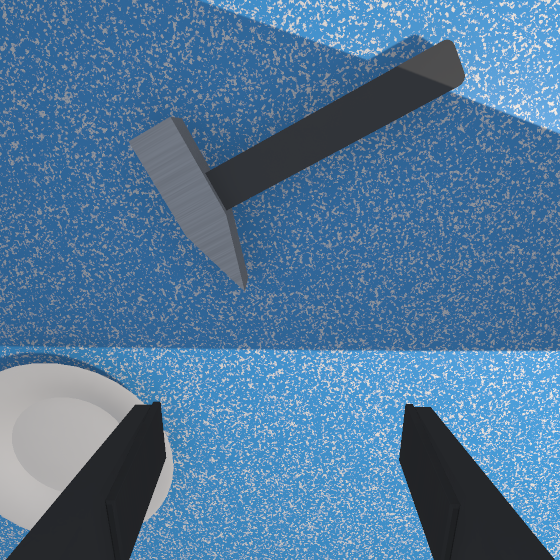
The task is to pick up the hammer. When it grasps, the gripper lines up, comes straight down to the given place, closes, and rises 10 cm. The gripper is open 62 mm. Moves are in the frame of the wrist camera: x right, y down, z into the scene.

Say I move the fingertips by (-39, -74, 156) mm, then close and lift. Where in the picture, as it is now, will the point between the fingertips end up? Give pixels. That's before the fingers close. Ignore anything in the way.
(217, 224)

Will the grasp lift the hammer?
Yes.

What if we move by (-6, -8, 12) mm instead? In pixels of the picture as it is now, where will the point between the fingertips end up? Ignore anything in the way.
(261, 388)

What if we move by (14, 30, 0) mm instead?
(337, 547)

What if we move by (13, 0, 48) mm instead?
(317, 385)

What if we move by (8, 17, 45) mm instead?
(302, 433)
